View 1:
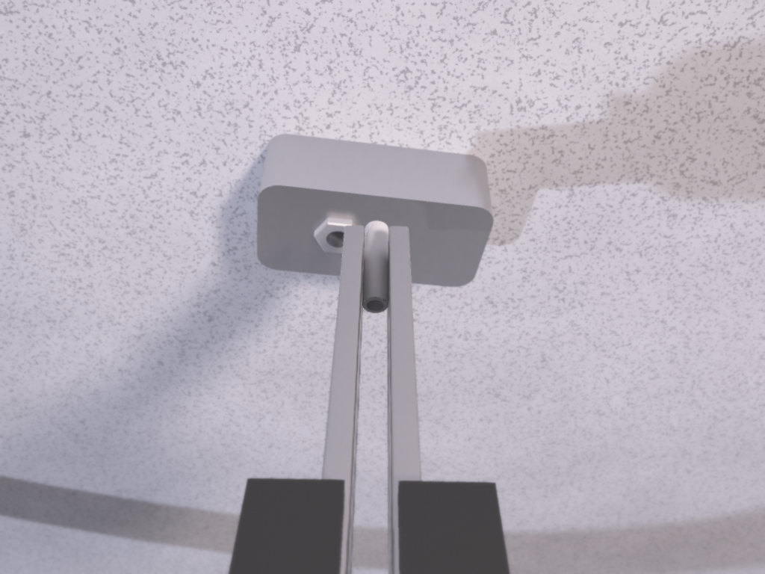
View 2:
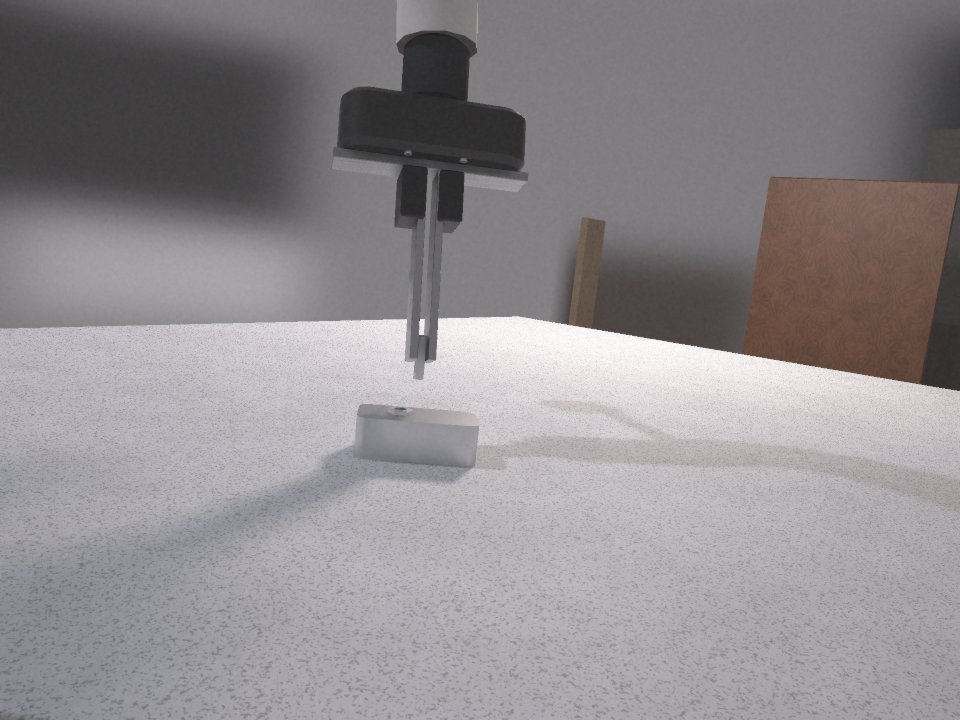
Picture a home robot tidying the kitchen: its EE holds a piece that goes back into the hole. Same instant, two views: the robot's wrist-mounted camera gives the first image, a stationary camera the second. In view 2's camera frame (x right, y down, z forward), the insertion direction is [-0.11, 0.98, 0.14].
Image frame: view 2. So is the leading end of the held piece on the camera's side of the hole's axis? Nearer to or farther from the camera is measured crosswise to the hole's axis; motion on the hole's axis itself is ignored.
No
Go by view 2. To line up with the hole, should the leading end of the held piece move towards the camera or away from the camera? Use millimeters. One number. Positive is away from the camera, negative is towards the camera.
-20.9
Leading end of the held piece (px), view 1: (376, 229)
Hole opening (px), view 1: (337, 239)
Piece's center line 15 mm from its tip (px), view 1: (375, 269)
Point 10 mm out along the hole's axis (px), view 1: (336, 263)
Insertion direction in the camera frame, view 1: [0.01, -0.75, 0.66]
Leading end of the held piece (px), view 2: (418, 378)
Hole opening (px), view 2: (400, 408)
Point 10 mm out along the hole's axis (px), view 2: (402, 392)
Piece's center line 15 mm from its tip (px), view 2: (420, 354)
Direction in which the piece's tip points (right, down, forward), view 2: [-0.11, 0.98, 0.14]
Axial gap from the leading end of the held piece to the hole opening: 15.0 mm
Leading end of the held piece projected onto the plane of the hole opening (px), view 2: (415, 402)
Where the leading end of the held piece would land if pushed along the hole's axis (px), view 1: (377, 192)
